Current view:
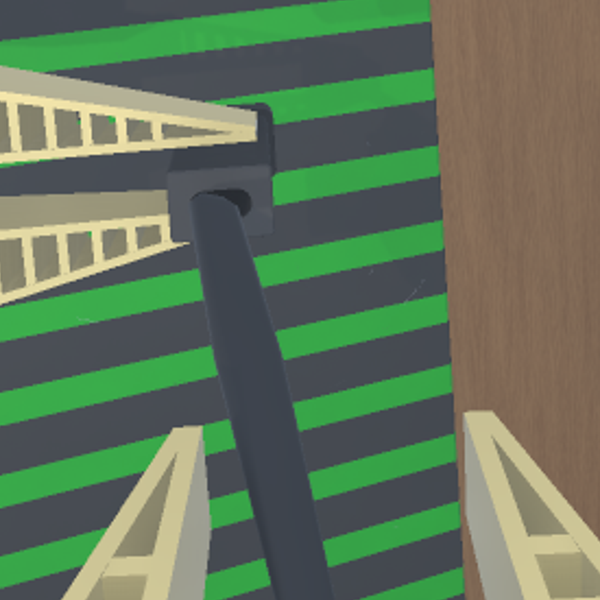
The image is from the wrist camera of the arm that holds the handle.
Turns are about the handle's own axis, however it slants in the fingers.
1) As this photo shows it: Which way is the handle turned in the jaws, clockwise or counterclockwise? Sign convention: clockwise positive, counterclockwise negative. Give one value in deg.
19.4

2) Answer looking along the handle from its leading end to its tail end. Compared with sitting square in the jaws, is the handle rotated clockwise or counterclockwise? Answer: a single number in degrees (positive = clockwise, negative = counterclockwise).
-19.4
